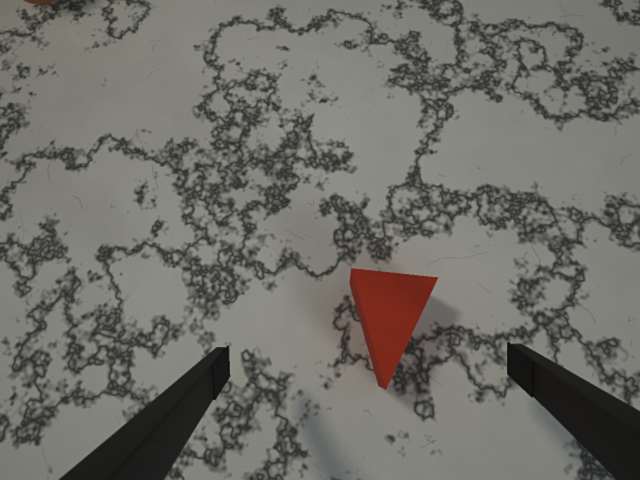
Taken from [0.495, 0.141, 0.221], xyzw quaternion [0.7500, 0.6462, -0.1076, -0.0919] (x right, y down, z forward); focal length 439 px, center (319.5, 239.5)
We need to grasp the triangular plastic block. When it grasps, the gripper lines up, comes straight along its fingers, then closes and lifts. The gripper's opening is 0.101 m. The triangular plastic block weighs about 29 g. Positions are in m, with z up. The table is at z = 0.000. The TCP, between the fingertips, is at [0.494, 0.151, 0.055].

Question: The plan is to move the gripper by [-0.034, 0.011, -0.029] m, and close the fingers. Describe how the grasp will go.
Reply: It's held firmly, and lifts cleanly.

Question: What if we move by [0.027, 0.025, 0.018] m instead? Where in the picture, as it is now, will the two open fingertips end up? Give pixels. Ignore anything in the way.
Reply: [303, 438] and [635, 437]

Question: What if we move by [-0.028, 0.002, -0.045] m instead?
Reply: [251, 303] and [461, 299]

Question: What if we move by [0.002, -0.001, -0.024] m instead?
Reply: [240, 367] and [483, 365]
